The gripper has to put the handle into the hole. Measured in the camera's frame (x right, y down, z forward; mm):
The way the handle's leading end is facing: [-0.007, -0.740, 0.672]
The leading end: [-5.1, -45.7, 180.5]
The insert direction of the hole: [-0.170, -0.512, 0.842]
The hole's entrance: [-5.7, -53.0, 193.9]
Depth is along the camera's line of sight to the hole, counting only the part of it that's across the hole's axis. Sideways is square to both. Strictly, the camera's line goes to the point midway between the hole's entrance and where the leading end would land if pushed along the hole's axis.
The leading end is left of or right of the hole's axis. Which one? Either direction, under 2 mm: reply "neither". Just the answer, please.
neither
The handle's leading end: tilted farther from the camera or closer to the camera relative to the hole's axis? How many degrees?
closer, 11°
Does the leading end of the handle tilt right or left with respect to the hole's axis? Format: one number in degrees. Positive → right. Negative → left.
15
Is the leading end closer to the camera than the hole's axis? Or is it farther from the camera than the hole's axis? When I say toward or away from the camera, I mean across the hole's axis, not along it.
closer
